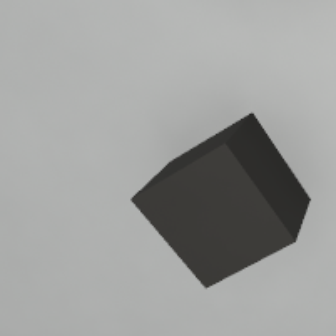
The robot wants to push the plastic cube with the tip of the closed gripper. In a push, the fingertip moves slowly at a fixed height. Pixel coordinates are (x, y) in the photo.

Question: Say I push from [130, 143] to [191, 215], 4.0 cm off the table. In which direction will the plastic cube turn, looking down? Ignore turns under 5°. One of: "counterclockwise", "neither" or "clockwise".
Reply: counterclockwise
